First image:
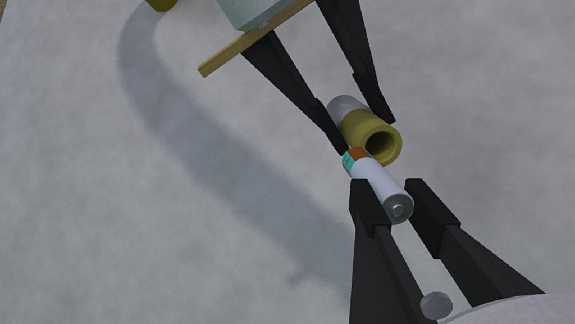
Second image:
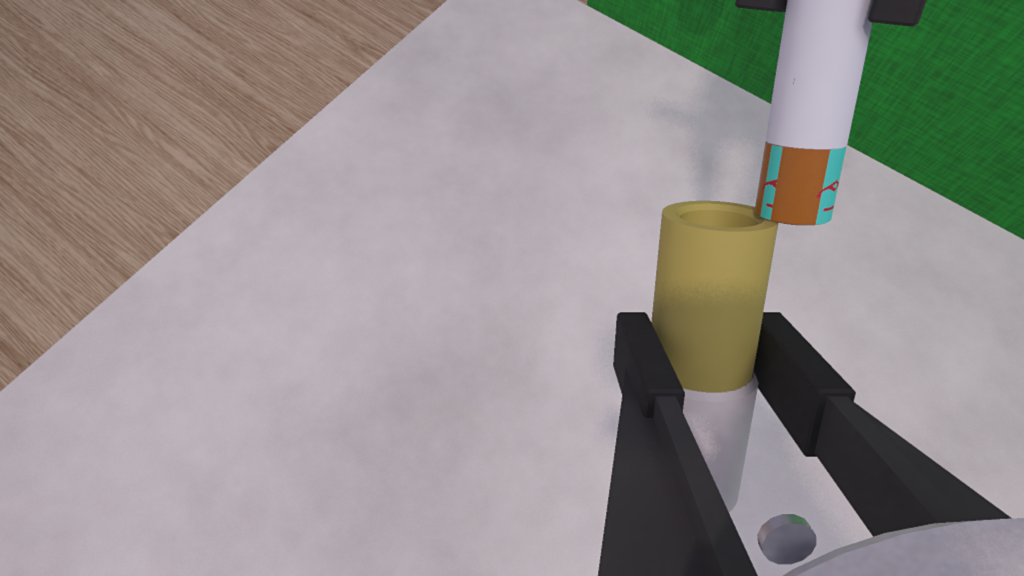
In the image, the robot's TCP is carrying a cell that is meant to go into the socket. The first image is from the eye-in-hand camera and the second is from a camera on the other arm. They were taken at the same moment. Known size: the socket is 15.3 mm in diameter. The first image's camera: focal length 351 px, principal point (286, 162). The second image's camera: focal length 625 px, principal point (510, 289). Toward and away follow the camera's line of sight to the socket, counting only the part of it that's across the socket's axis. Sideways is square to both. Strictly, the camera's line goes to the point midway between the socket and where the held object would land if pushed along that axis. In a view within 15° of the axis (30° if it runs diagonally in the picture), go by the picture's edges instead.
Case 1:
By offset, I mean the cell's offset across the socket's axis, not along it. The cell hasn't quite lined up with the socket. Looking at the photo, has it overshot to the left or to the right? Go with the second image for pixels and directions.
It has overshot to the right.
